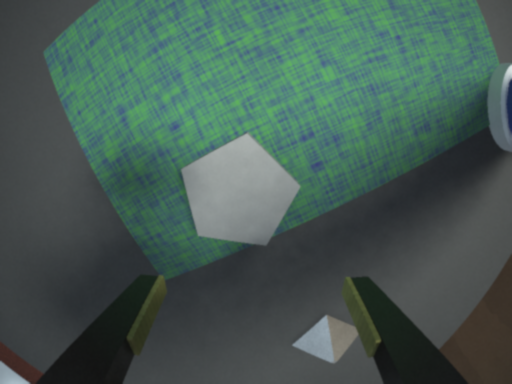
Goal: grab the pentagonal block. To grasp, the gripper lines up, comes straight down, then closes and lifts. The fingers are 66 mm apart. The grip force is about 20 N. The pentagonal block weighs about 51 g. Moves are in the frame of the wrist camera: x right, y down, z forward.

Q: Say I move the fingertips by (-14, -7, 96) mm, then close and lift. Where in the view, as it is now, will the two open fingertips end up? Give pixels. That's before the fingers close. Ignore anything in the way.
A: (191, 228) and (281, 230)

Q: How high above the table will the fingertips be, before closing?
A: 7 mm

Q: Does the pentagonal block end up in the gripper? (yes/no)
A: yes
